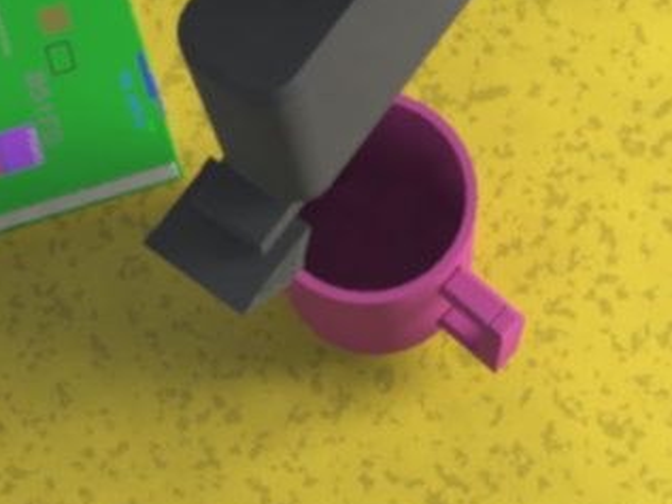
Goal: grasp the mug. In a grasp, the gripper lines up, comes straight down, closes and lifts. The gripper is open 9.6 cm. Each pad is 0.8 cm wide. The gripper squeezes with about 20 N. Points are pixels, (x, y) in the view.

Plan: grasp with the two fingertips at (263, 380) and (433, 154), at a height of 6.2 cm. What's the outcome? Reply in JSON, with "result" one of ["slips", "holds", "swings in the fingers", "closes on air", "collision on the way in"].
{"result": "collision on the way in"}
